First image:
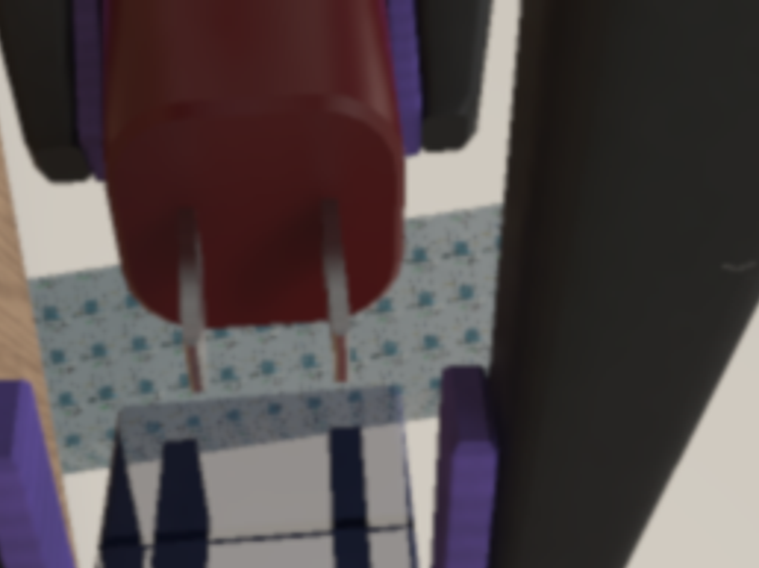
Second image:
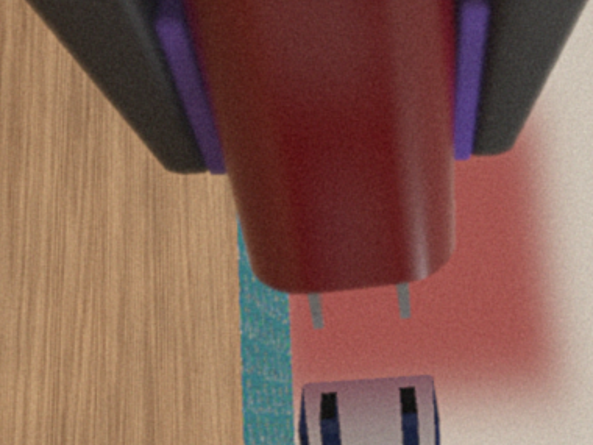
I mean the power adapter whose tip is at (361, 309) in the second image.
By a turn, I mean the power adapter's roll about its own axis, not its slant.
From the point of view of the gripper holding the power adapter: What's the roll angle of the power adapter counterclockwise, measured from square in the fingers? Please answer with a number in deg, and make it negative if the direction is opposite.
3
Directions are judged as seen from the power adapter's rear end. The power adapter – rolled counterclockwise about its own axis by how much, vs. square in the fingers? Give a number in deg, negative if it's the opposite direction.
3
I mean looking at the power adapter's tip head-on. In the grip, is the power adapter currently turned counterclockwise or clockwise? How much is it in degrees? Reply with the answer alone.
Clockwise, 3 deg
